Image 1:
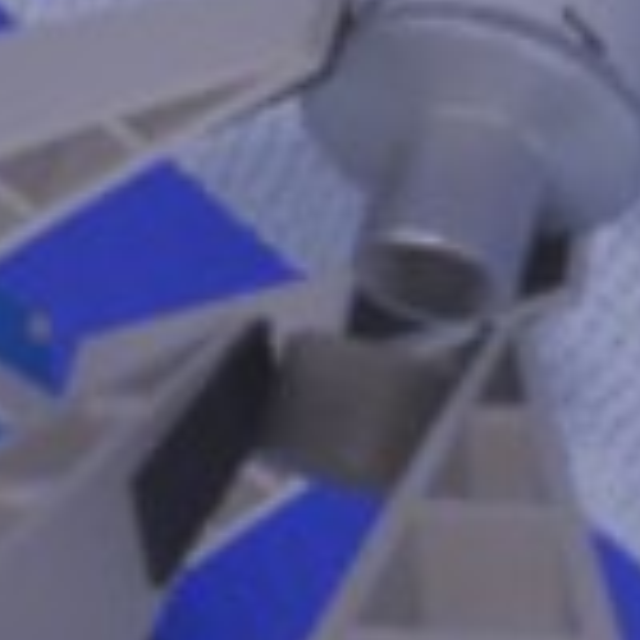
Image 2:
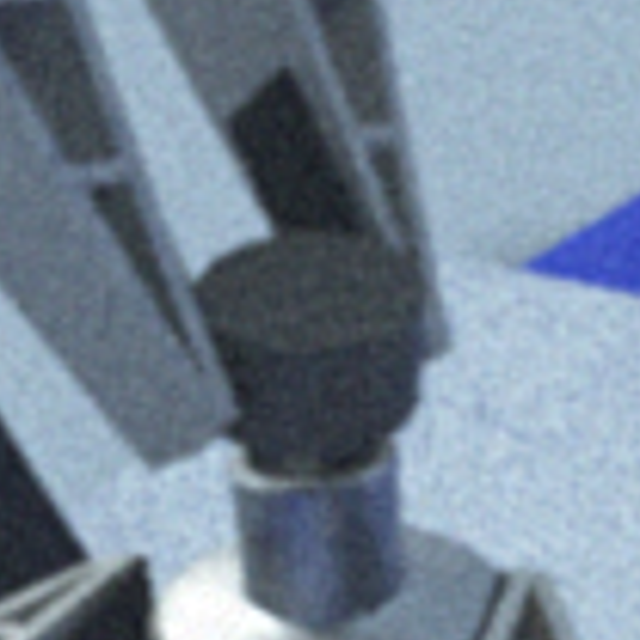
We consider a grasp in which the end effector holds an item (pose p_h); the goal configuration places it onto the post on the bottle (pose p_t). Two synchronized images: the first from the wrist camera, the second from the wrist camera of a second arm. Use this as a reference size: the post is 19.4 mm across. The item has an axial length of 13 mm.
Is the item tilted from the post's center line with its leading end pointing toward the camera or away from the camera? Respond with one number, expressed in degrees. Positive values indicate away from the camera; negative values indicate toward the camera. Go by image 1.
-13
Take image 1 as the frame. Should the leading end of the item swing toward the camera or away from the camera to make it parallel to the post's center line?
away
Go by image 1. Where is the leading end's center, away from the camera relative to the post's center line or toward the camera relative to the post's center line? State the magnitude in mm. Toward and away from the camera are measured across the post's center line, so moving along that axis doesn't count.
away, 5.0 mm
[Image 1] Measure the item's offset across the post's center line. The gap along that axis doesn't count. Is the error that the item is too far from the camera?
Yes
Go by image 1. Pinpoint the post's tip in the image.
[429, 284]
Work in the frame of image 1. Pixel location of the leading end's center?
[386, 369]
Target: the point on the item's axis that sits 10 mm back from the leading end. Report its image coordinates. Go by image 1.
[358, 453]
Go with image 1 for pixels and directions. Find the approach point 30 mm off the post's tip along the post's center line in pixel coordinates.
[362, 532]
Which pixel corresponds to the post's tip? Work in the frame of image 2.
[312, 451]
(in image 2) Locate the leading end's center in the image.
[310, 394]
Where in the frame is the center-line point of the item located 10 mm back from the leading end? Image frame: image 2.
[309, 314]
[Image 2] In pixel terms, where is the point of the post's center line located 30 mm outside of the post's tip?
[296, 193]
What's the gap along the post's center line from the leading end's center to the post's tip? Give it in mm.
9.2 mm
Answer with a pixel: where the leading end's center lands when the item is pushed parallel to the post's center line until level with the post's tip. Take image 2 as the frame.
[316, 471]
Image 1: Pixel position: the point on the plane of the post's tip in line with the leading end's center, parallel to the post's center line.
[406, 299]
